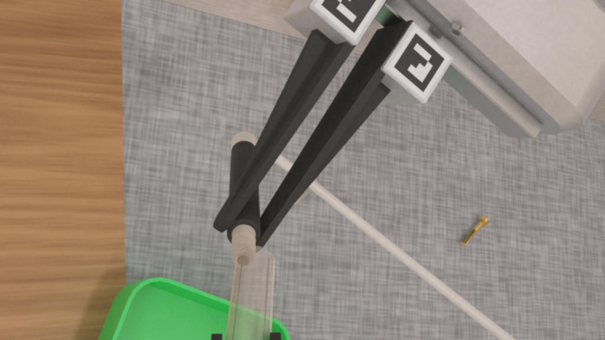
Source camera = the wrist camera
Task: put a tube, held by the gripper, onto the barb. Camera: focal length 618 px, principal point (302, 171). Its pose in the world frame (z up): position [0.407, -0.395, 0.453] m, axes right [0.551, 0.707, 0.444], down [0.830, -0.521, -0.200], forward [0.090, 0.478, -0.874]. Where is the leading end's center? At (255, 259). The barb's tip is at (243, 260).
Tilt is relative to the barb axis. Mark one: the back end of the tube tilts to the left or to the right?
left
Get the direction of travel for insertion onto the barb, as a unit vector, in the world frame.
[-0.33, 0.60, -0.73]
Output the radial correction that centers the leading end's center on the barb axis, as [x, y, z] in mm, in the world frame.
[0.1, -2.9, -2.4]
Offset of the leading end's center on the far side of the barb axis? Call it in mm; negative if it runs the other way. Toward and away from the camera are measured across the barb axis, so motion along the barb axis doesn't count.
-2.3
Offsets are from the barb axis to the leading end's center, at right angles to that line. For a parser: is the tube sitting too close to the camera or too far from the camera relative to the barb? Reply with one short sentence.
It is too close to the camera.
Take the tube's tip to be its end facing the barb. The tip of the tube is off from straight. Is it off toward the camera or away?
toward
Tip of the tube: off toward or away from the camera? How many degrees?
Toward, 9°
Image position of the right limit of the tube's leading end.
(275, 260)
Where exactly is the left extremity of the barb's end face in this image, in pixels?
(233, 260)
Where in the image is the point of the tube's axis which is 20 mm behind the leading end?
(249, 321)
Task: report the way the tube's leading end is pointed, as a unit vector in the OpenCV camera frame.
[0.00, -0.57, 0.82]
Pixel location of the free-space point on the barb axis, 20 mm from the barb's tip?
(243, 310)
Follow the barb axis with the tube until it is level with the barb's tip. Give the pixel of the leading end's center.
(255, 253)
